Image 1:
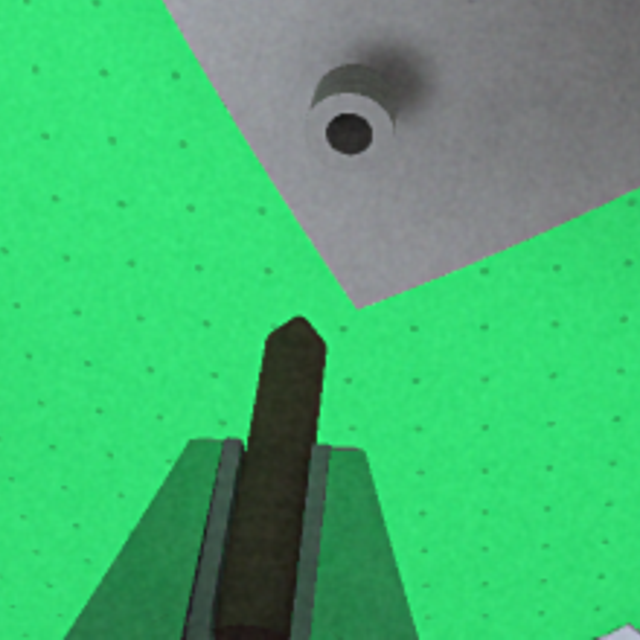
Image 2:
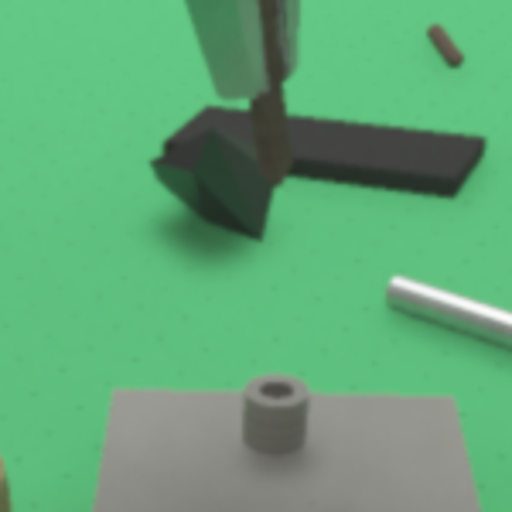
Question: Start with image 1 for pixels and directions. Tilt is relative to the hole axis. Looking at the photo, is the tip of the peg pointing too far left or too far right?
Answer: It's pointing too far left.
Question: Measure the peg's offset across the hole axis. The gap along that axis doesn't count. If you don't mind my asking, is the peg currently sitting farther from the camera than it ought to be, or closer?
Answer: farther
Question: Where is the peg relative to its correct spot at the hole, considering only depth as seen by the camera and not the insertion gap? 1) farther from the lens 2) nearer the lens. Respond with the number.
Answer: 1
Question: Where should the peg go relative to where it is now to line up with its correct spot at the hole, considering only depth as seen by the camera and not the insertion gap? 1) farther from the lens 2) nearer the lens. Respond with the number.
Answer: 2
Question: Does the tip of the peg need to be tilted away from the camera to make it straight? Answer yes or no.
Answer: yes
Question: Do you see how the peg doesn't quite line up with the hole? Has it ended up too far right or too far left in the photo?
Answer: It's ended up too far left.
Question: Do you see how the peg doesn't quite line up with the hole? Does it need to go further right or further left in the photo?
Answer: It needs to go further right.
